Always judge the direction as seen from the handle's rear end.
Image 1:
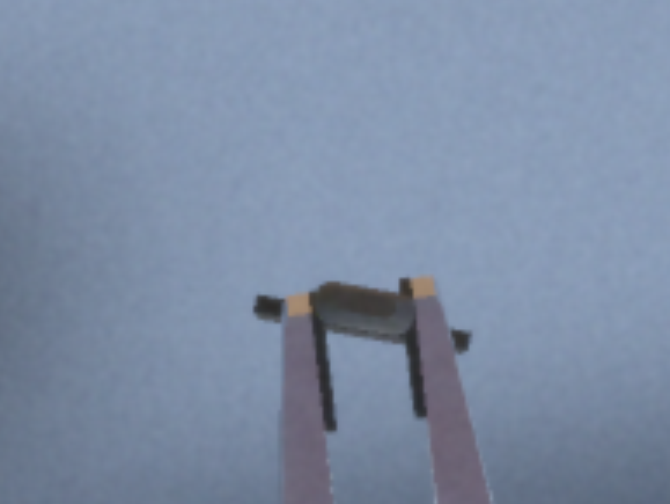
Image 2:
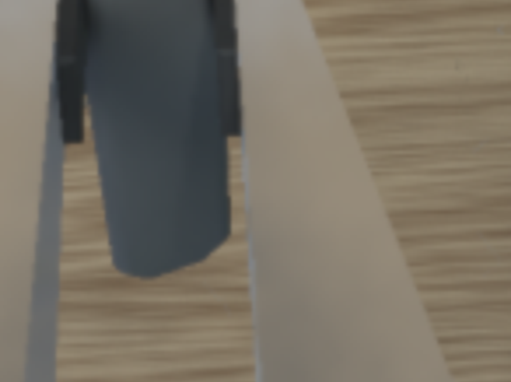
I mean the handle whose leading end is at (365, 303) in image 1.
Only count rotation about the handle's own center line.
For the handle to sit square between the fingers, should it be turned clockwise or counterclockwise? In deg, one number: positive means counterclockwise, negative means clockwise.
-18
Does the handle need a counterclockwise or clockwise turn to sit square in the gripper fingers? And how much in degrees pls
18° clockwise
